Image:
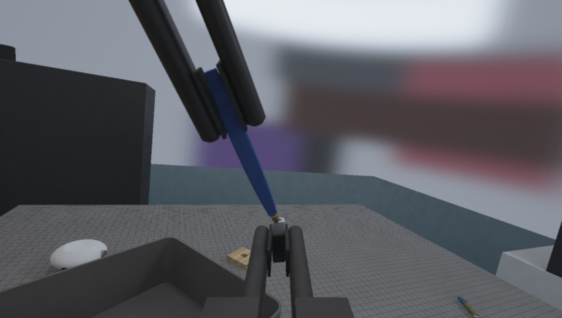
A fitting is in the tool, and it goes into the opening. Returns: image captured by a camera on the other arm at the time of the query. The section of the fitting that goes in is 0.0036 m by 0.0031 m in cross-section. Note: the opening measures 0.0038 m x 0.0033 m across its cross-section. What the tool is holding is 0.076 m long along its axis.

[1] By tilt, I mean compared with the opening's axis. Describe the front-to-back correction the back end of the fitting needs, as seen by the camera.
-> Leaning away from the camera
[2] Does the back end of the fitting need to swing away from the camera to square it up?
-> Yes
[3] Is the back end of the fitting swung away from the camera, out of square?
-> No
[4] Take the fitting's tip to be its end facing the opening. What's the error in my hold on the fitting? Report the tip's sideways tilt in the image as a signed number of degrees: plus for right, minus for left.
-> 18°
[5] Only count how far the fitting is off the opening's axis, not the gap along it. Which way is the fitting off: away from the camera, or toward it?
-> toward
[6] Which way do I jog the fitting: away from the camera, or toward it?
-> away
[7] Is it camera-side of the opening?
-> Yes.
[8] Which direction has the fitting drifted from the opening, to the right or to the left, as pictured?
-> It has drifted to the left.
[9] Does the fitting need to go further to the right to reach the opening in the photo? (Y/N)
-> Y
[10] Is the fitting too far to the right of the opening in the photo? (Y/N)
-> N
